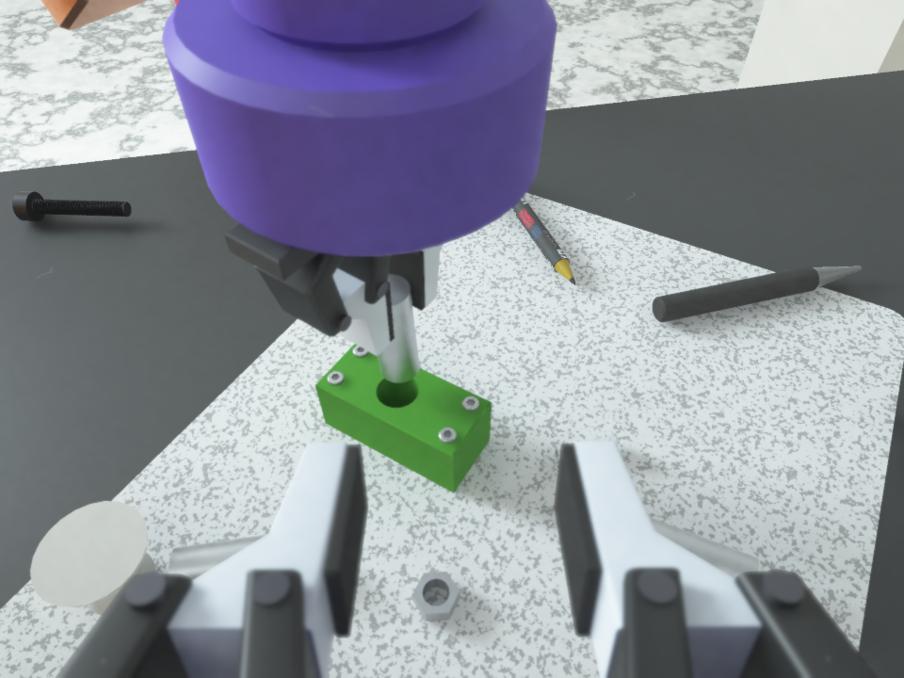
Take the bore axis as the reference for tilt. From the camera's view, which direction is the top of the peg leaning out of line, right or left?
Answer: Left
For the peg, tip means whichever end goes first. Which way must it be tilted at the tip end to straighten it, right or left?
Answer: left
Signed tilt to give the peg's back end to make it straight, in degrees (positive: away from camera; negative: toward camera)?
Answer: +2°
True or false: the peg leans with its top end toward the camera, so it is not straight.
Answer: True
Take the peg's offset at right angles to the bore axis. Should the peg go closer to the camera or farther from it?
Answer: Closer
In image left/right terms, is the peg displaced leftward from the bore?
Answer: No
